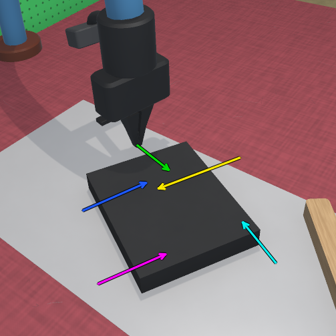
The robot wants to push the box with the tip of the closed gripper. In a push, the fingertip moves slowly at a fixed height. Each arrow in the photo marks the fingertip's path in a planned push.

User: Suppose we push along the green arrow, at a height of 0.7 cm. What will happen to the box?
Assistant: It slides, and turns clockwise by about 5° (seen from above).
